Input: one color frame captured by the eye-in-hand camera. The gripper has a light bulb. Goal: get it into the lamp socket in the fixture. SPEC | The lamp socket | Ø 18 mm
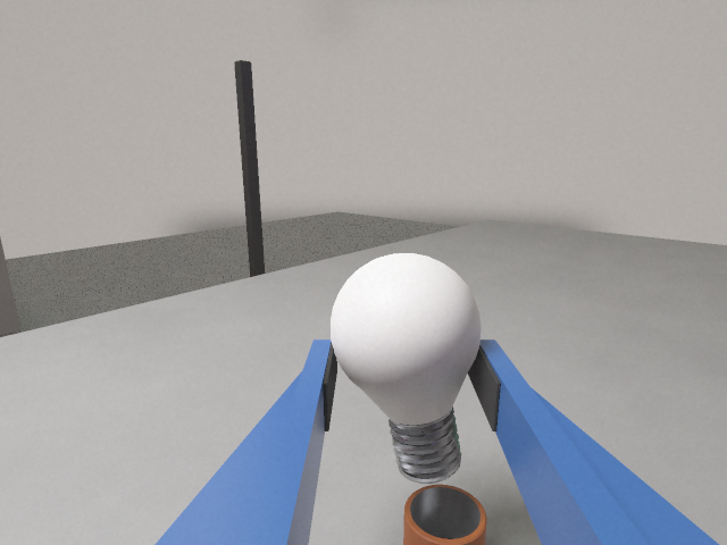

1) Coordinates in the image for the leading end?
[429, 463]

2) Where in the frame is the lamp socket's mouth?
[445, 511]

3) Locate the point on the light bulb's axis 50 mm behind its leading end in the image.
[395, 279]

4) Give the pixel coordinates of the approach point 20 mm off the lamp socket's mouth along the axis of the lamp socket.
[448, 444]

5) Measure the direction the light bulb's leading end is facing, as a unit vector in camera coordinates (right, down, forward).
[0.19, 0.95, 0.26]

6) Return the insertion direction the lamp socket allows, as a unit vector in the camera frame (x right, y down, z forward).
[0.00, 0.96, 0.28]

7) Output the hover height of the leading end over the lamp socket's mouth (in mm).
12.3 mm

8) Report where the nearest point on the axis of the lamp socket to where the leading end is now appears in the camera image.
[447, 471]

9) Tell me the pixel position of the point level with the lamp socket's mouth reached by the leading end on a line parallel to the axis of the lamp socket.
[428, 502]

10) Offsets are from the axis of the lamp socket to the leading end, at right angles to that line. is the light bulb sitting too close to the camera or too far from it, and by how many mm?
too far from the camera, 2.4 mm

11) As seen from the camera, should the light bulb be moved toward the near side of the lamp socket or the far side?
near

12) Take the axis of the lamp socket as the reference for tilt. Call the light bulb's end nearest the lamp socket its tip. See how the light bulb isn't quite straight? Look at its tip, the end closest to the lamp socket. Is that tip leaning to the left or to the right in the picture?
Right
